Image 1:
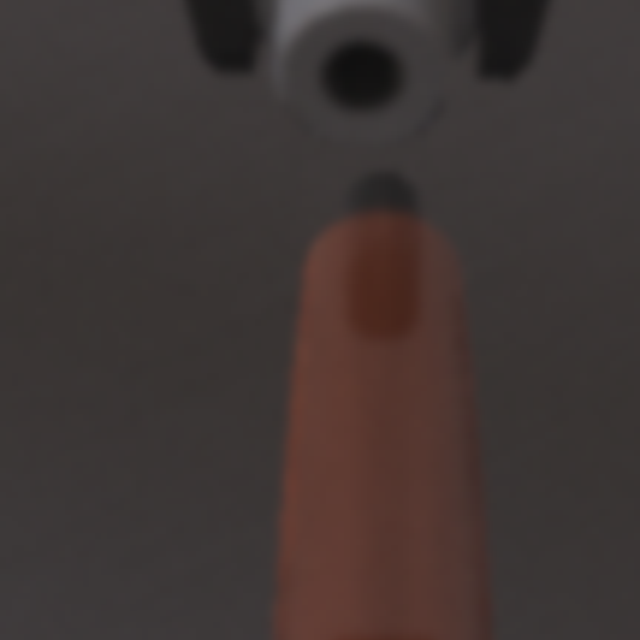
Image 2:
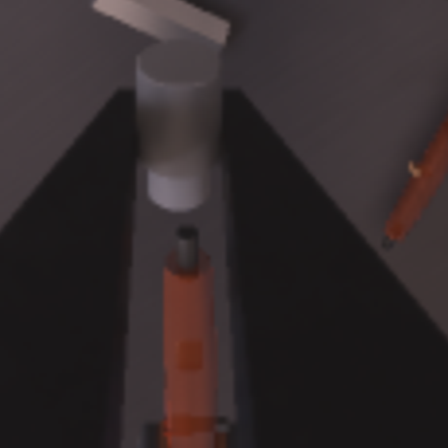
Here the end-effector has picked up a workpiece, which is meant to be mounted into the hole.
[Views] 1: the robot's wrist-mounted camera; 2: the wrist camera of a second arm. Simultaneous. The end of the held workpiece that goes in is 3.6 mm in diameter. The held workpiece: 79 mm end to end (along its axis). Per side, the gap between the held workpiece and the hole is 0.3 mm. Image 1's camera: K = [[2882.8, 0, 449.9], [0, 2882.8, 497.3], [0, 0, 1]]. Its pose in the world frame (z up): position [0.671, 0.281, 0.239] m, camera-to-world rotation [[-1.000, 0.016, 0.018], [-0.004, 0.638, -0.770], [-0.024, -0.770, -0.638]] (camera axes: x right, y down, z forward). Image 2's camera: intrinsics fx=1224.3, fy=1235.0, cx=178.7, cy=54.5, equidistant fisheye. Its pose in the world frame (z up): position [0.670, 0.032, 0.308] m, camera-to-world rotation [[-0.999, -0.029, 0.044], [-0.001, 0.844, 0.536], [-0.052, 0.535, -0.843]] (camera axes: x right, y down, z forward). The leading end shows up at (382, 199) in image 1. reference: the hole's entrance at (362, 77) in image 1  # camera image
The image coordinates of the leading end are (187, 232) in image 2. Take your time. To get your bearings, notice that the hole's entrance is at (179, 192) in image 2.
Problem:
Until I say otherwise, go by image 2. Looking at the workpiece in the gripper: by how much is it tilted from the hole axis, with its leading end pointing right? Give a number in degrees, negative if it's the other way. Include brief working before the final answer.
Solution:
Leading end at (187, 232)
50 mm back along its center line: (192, 429)
If it were straight, that would be at (185, 431)
The difference has a component of 6.1 px right
At about 5.34 px/mm, that's 6.1 / 5.34 = 1.1 mm
Its rear end leans asin(1.1 / 50) = 1° that way, so its leading end points left
Answer: -1
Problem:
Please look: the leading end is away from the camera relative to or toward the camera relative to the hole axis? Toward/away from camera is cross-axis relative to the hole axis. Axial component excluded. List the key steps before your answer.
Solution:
Image 2: leading end at (187, 232), hole at (179, 192)
Image 1: leading end at (382, 199), hole at (362, 77)
Let g be the gap along the axis, d the offset away from image 2's camera, and s the offset to the right in image 2
s ≈ 1.3 mm
In image 2 it looks 6.4 mm out along the axis: 0.77 g - 0.64 d = 6.4
In image 1 it looks 6.1 mm out along the axis: 0.53 g + 0.84 d - 0.03 s = 6.1
Solving: g = 9.4 mm, d = 1.4 mm
Answer: away
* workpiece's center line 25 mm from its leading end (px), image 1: (383, 528)
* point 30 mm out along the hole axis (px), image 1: (345, 438)
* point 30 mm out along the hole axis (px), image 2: (179, 328)
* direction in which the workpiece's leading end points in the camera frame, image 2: [-0.02, -0.83, -0.56]
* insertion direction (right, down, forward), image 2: [0.00, -0.84, -0.55]
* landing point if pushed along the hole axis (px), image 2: (187, 186)
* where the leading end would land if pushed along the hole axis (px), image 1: (386, 98)
